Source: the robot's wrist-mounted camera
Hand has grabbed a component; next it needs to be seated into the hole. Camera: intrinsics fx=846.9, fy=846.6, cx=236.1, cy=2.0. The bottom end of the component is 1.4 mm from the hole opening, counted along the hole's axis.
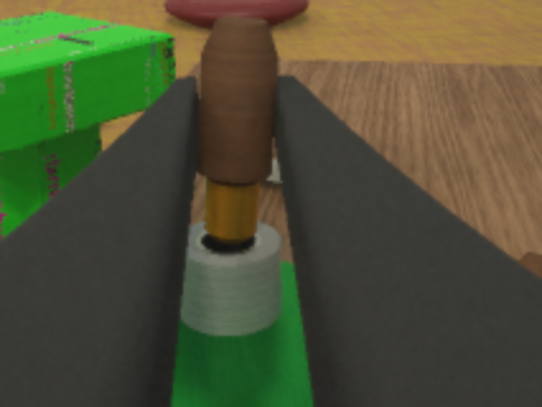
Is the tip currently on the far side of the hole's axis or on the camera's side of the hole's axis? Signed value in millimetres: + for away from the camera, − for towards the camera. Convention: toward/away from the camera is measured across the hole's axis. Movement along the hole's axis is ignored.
-0.9
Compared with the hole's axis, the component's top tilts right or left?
right
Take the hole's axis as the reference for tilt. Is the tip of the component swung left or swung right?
It's swung left.
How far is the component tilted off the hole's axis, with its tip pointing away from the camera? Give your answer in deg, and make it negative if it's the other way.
-3
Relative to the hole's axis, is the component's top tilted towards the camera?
no
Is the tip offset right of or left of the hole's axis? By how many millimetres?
right, 0.4 mm
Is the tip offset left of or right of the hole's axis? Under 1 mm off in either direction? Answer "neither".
neither
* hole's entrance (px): [228, 240]
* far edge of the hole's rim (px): [228, 228]
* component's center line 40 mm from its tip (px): [240, 45]
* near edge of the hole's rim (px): [228, 253]
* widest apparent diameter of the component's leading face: 37 px
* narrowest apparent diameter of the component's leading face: 14 px
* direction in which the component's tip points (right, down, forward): [-0.05, 0.99, 0.11]
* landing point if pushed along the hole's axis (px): [230, 242]
